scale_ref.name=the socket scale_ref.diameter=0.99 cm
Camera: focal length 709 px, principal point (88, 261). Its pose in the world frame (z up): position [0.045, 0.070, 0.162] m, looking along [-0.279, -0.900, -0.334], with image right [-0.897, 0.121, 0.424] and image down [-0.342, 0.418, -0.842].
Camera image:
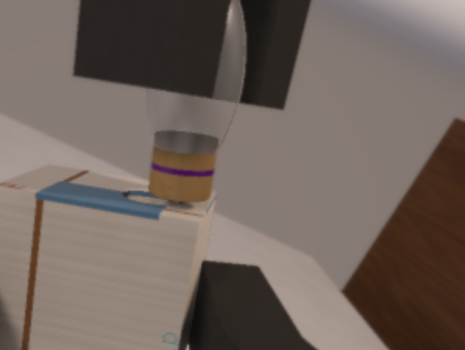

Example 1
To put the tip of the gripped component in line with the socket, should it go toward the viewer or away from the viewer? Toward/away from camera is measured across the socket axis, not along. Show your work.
Leading end at (178, 194), socket at (152, 197)
Gap along the axis ≈ 1.5 mm
Pushed straight in, it lands at (177, 204)
Its miss has a component of 3.4 px toward the viewer
Scale that way ≈ 1.23 px/mm
Offset = 3.4 / 1.23 = 2.8 mm
Answer: away
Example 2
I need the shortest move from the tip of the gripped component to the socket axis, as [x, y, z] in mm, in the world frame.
[2.7, -3.6, -1.3]
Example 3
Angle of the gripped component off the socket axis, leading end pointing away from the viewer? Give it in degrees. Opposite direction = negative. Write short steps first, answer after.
If it were straight, the gripped component would be seen about 80° from end-on
It's seen about 78° from end-on
Its rear end leans 80 - 78 = 2° toward the viewer, so its leading end points away from the viewer
Answer: +2
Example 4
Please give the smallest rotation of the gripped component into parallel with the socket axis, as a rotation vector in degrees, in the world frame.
[2, -2, -1]
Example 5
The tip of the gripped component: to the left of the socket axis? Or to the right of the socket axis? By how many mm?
3.9 mm right
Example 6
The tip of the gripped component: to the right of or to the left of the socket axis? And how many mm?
3.9 mm right
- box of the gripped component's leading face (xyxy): [149, 187, 208, 202]
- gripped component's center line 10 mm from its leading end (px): (187, 128)
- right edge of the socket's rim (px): (184, 202)
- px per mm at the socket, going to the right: 6.4
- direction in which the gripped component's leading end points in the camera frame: [-0.09, 0.94, 0.32]
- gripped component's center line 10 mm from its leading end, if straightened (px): (189, 128)
